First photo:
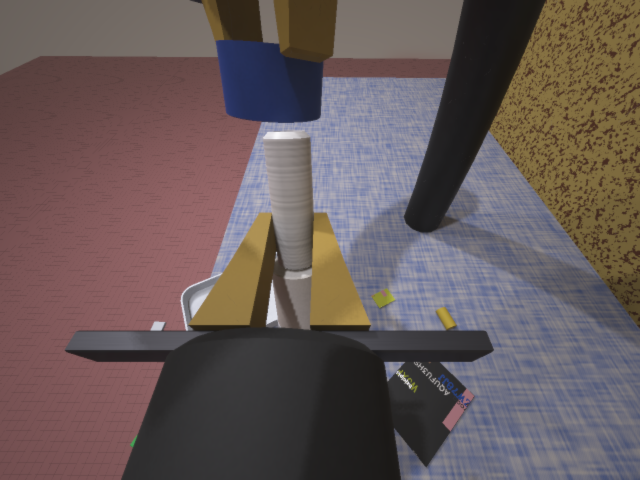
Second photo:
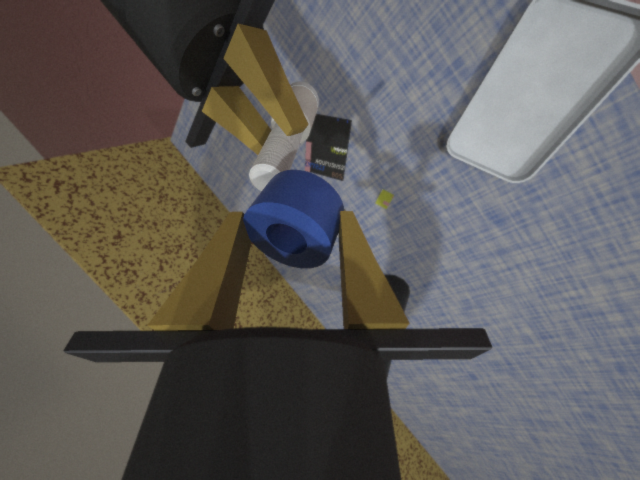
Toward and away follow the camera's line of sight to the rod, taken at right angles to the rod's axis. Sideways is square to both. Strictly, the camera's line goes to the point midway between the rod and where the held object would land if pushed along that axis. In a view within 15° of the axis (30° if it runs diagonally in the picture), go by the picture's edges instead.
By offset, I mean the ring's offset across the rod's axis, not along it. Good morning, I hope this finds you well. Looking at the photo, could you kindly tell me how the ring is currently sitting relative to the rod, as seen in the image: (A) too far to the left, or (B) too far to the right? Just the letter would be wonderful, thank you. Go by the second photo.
B

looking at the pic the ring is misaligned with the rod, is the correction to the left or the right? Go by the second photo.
to the left

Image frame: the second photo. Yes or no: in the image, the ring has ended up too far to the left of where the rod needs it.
No

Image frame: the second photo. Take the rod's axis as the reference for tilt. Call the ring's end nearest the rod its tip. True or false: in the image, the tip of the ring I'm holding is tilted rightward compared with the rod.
True
